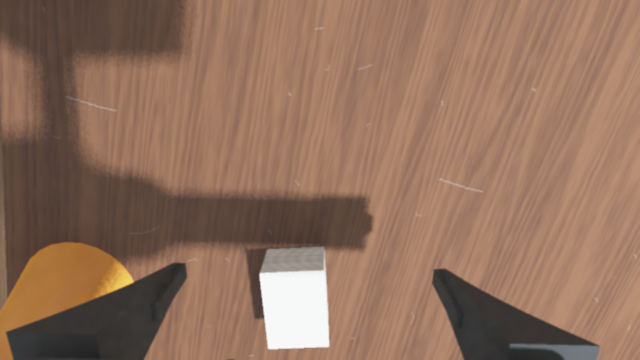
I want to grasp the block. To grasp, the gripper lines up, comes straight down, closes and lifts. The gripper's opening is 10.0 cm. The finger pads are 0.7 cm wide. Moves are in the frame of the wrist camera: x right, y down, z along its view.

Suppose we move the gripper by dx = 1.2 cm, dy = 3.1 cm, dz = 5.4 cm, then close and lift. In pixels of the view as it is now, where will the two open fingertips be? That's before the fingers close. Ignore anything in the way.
[243, 301] and [423, 306]

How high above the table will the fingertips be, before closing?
0.8 cm

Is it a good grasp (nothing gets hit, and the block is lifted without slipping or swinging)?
Yes

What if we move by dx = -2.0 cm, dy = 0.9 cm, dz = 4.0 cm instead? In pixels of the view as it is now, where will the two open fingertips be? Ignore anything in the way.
[176, 268] and [369, 273]

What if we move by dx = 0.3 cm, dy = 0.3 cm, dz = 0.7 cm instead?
[198, 273] and [433, 278]
